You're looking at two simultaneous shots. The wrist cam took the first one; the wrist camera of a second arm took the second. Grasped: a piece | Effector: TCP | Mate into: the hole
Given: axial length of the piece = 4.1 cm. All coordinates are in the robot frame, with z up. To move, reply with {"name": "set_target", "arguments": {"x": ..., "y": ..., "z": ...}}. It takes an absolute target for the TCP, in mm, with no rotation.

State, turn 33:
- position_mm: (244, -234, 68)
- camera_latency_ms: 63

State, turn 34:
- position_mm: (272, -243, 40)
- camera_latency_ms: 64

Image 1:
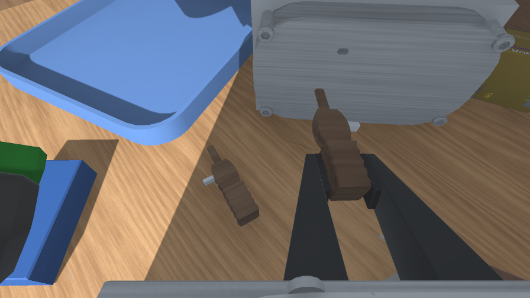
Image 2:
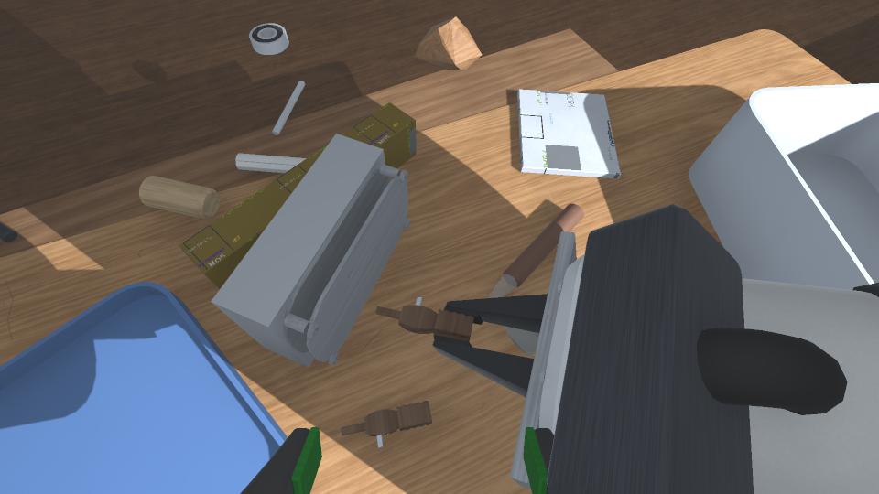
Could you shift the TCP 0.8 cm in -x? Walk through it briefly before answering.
Now at (272, -243, 40)
Move by (-8, 0, 0)
x: 272 - 8 = 264
y: -243 + 0 = -243
z: 40 + 0 = 40
Final answer: {"name": "set_target", "arguments": {"x": 264, "y": -243, "z": 40}}
